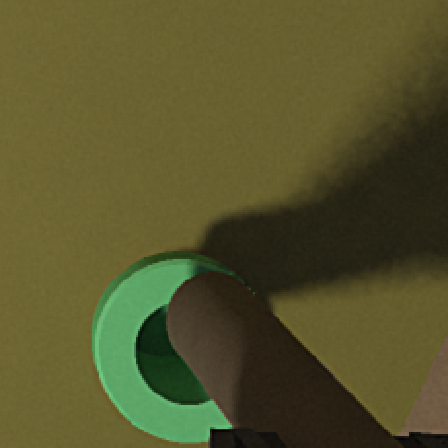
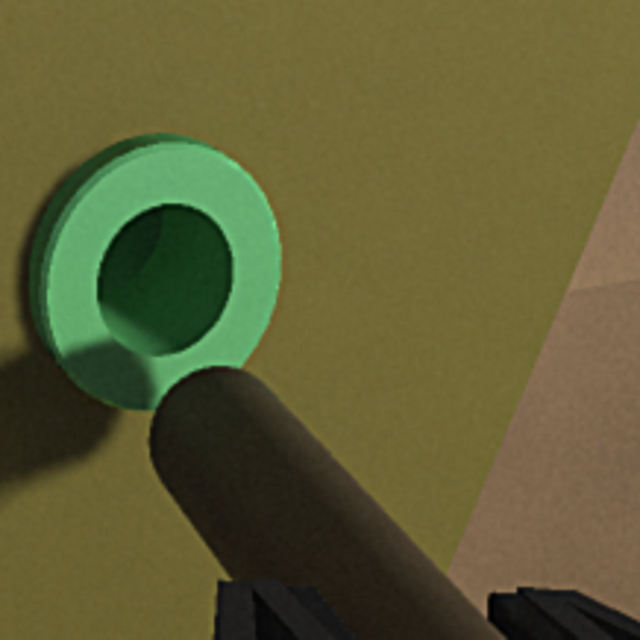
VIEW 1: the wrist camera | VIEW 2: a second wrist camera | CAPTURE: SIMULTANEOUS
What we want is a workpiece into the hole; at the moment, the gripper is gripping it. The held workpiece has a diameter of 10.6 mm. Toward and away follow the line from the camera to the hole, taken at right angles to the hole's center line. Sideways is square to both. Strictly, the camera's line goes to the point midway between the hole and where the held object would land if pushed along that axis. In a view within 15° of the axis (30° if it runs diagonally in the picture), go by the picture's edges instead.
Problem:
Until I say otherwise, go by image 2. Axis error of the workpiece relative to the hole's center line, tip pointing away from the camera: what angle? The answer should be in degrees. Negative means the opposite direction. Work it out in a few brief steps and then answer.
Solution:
Tip at (217, 438)
10 mm back along its center line: (295, 533)
If it were straight, that would be at (313, 536)
The difference has a component of 14.5 px closer to the camera
At about 12.82 px/mm, that's 14.5 / 12.82 = 1.1 mm
Its back end leans asin(1.1 / 10) = 6° that way, so its tip points farther from the camera
So: 6
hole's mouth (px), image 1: (186, 352)
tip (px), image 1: (211, 318)
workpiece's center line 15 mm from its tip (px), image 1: (294, 415)
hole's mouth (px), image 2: (166, 279)
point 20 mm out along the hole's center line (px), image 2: (351, 446)
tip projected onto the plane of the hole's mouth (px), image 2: (160, 379)
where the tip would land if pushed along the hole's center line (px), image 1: (188, 284)

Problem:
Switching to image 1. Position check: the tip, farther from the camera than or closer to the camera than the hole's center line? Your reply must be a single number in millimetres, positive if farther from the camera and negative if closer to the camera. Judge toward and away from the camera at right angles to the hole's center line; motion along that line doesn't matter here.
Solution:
-6.5

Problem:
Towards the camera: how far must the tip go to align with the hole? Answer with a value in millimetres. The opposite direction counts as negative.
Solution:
-6.5
